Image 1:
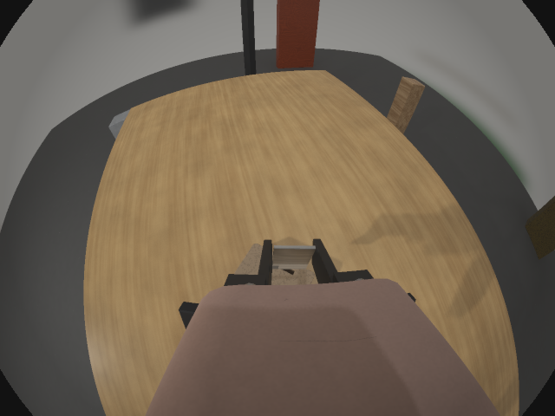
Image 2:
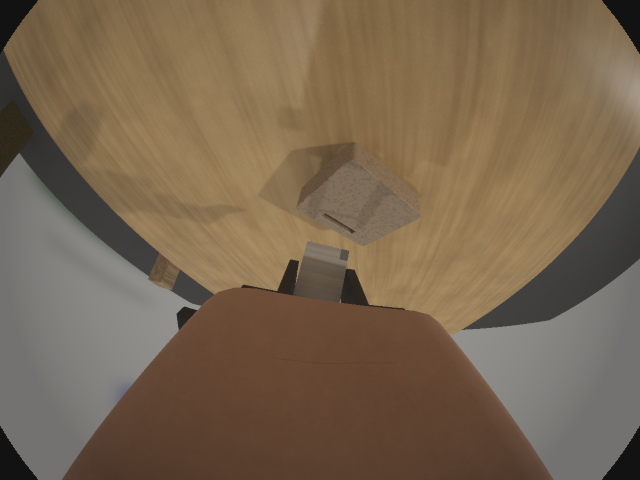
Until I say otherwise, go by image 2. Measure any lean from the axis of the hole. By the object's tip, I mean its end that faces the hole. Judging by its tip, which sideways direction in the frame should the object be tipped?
Left
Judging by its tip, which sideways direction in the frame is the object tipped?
Right
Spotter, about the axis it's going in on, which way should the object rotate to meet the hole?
Clockwise
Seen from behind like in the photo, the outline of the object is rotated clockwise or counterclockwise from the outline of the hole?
counterclockwise
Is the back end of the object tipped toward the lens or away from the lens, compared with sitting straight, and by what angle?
Away from the lens, 6°
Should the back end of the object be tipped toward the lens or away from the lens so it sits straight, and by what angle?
Toward the lens, 6°
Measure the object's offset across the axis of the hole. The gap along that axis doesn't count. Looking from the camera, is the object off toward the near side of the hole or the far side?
Near side
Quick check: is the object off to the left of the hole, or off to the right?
It's off to the left.
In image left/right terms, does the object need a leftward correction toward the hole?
No
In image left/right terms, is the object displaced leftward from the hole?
Yes
